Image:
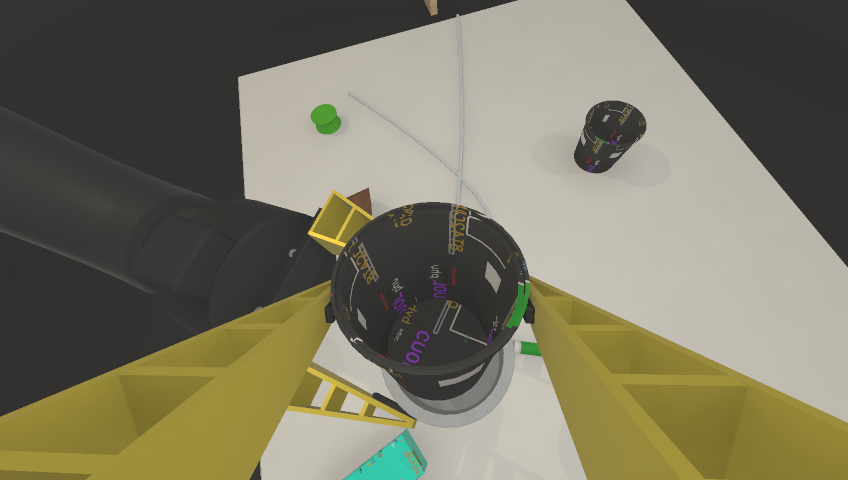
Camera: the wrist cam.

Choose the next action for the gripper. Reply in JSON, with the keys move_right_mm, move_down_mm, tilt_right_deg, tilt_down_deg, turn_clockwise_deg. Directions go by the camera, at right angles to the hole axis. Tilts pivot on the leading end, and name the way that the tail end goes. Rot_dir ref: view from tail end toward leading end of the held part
{"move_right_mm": 3.1, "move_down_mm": 2.0, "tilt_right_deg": -3, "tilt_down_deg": 14, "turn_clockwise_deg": 0}
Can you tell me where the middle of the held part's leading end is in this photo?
(436, 344)
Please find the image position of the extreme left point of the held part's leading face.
(385, 344)
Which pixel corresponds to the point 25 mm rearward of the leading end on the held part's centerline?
(433, 317)
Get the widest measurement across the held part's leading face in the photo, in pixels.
104
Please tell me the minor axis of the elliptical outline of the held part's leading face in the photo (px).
102
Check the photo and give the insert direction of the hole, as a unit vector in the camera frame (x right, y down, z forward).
[0.12, 0.40, 0.91]
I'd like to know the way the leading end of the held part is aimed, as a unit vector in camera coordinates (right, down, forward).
[0.08, 0.61, 0.79]
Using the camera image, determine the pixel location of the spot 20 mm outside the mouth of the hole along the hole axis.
(441, 345)
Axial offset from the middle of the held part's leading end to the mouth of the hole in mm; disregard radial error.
Can't tell exactly when looking along the axis: about 0 to 15 mm. A look from the side would help.
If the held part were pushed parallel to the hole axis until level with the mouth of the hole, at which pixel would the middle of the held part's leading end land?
(438, 345)
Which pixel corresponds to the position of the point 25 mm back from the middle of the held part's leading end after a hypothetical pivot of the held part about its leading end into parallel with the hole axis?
(430, 335)
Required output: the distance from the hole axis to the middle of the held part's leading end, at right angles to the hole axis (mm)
3.7
